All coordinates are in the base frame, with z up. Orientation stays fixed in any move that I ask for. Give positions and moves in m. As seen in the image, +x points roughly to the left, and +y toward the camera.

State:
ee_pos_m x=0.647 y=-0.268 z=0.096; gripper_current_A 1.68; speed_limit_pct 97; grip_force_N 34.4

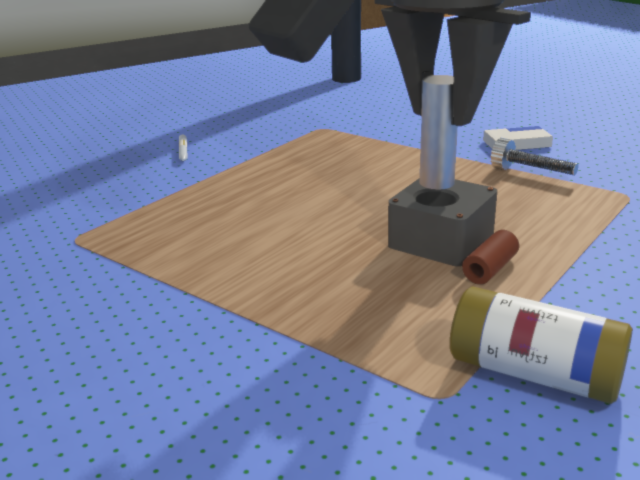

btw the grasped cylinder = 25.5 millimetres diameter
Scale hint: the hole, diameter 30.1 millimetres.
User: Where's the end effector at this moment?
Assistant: x=0.647 y=-0.268 z=0.096
